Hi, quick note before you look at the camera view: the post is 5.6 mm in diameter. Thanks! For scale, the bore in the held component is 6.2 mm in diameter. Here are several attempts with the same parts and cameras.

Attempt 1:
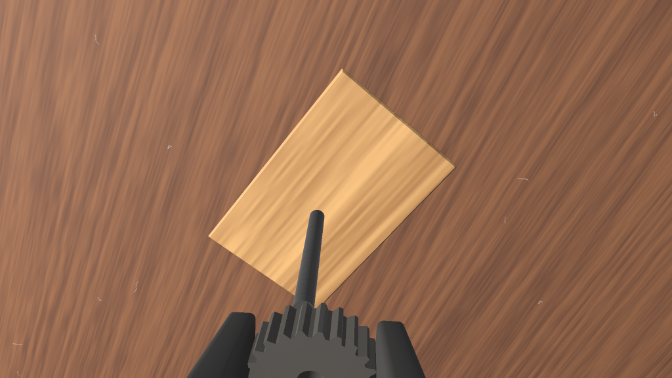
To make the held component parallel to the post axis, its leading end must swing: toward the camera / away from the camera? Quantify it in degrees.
away, 5°
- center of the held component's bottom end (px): (315, 350)
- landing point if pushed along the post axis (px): (319, 311)

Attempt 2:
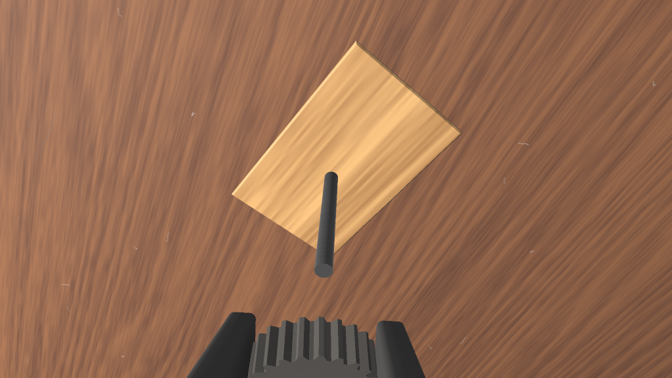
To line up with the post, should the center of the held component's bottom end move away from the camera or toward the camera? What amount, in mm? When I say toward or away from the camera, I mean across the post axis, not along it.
away, 6 mm
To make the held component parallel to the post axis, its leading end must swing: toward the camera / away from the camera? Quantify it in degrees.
away, 10°
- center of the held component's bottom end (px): (313, 350)
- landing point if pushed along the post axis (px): (322, 253)

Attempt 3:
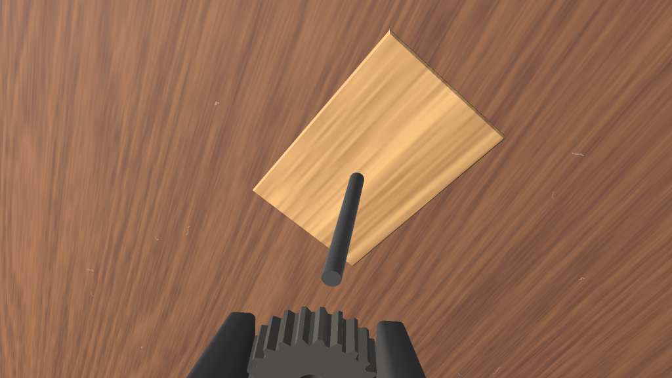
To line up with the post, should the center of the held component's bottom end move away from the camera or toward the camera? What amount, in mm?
toward, 1 mm
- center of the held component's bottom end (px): (314, 350)
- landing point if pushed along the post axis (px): (331, 282)

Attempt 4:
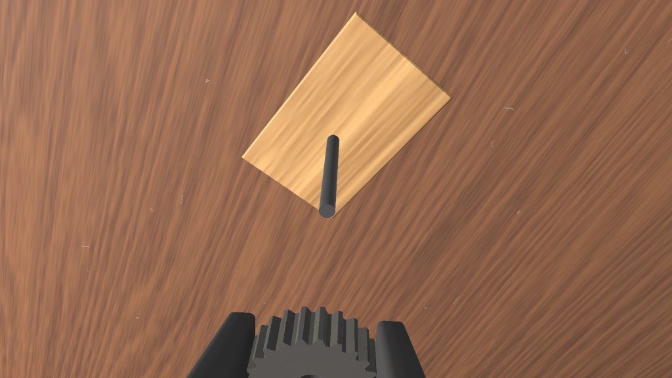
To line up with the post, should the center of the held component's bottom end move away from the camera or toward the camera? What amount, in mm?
0 mm
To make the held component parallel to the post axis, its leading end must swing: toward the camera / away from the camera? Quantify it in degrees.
0°
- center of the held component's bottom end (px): (314, 350)
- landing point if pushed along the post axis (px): (327, 211)

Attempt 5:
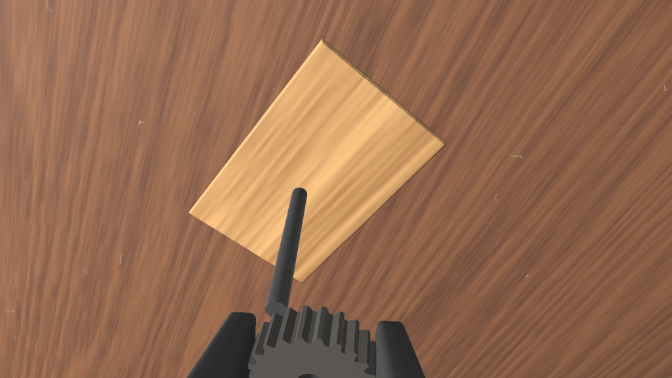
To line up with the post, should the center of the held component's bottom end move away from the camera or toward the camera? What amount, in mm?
away, 2 mm
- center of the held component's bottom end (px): (316, 350)
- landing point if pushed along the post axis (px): (319, 310)

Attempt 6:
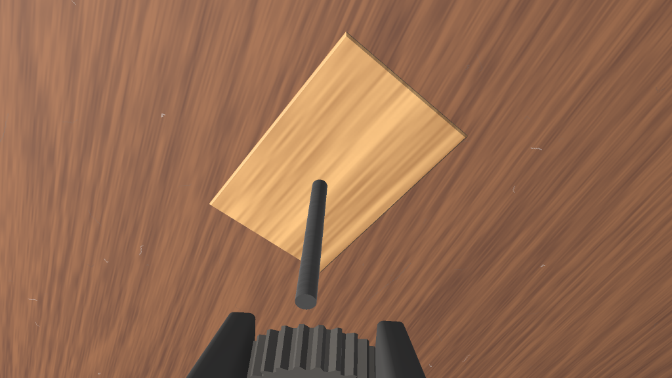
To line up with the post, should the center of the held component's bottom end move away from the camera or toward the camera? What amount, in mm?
away, 1 mm
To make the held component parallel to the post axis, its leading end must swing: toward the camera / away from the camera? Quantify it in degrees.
away, 16°
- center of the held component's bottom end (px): (314, 351)
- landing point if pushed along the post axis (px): (319, 299)

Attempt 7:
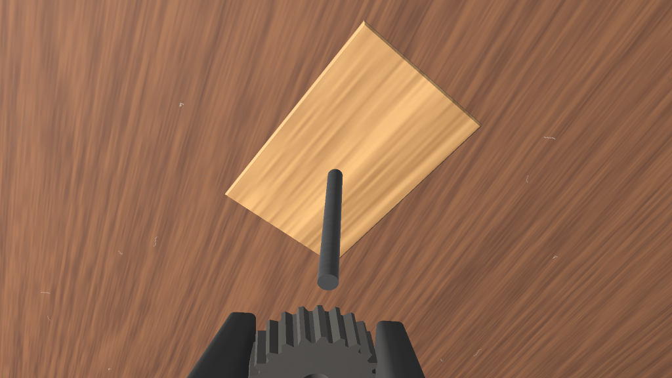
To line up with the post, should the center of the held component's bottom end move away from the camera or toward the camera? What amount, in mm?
toward, 3 mm
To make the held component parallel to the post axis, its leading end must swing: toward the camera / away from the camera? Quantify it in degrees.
toward, 1°
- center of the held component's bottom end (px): (312, 350)
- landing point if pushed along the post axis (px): (317, 291)

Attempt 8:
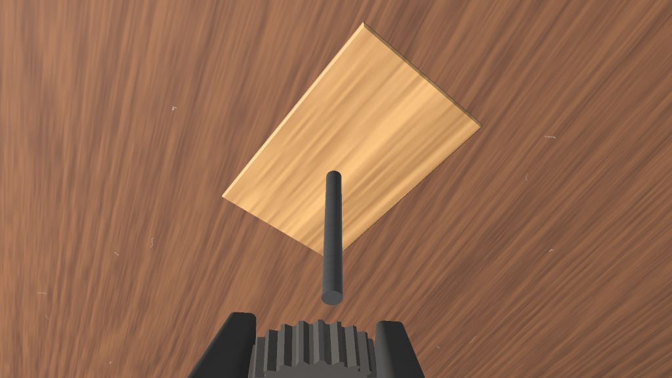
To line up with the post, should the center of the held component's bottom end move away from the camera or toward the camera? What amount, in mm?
away, 2 mm
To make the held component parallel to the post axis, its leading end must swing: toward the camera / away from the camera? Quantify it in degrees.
away, 9°
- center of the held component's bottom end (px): (312, 351)
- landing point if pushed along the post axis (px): (315, 293)
